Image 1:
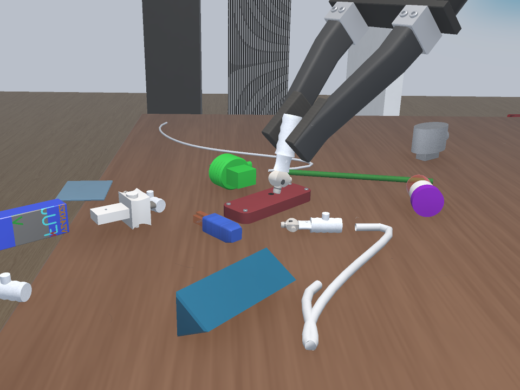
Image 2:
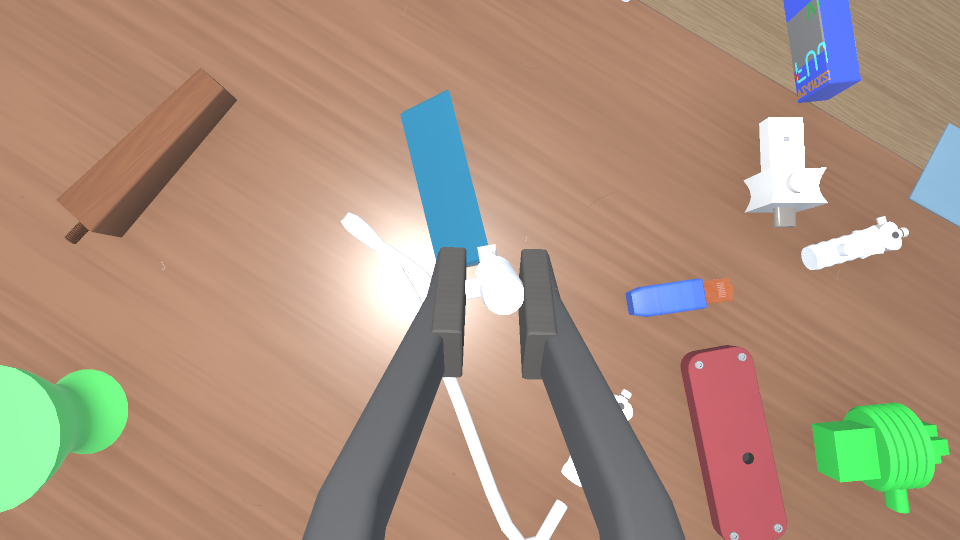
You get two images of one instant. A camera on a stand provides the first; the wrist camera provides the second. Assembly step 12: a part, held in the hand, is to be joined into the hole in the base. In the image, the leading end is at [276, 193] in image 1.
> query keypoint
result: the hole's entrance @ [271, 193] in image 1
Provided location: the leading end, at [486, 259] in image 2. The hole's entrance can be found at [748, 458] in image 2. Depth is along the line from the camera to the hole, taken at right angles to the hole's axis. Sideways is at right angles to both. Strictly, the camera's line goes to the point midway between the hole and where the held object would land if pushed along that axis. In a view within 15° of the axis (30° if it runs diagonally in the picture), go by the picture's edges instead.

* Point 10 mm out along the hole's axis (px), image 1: [271, 184]
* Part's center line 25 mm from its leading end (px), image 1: [284, 156]
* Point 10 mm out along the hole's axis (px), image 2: [758, 464]
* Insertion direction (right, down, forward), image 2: [0.00, 0.06, 1.00]
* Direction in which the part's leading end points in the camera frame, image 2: [-0.09, -0.23, 0.97]
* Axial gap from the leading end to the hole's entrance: 58.8 mm
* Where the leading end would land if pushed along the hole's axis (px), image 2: [485, 269]
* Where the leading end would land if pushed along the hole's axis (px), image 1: [273, 272]

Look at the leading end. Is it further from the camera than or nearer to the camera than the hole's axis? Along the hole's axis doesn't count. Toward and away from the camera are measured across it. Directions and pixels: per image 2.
Nearer

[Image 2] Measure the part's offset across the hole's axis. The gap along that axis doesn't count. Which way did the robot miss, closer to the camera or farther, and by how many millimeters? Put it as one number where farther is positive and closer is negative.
-155.8 mm

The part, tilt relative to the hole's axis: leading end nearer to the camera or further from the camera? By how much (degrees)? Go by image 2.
11° nearer

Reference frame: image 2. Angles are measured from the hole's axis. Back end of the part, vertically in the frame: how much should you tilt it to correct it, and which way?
13°, up

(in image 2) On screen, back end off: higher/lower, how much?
Lower, 13°

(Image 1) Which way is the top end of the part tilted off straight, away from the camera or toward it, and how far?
Away from the camera, 14 degrees

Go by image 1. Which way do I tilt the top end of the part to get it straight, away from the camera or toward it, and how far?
Toward the camera, 14 degrees
